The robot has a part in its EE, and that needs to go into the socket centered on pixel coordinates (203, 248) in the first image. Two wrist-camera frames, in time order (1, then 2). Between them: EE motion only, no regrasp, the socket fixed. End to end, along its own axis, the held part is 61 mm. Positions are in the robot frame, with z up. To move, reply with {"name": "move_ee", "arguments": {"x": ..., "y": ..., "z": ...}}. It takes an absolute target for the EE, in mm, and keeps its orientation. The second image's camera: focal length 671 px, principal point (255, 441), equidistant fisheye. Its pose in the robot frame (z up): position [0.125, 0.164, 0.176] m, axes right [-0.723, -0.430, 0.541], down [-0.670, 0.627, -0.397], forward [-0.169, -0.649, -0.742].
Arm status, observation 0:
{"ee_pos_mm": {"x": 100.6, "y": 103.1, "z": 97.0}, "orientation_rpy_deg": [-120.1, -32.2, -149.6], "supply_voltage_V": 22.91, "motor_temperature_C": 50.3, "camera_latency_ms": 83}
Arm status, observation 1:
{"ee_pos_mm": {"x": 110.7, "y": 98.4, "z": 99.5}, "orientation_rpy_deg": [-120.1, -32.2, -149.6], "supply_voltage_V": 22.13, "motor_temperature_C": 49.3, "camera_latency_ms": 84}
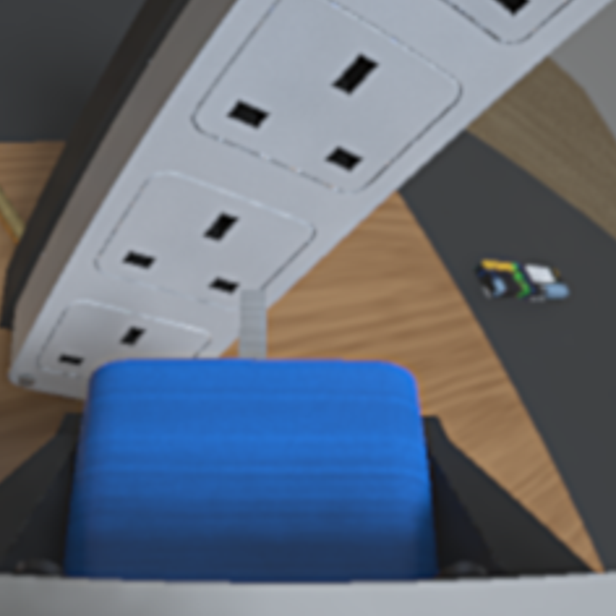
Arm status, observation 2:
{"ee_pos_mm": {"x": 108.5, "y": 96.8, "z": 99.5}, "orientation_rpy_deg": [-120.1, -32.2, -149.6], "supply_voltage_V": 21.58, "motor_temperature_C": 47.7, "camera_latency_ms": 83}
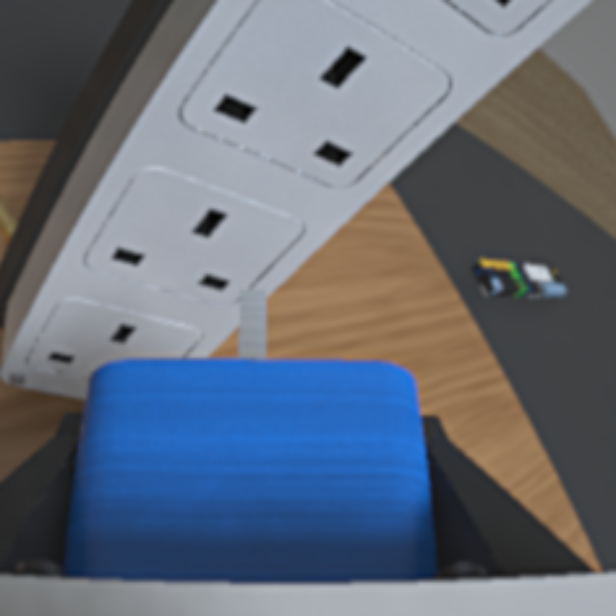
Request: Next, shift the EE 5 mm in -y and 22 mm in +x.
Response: {"name": "move_ee", "arguments": {"x": 130.5, "y": 91.8, "z": 99.5}}
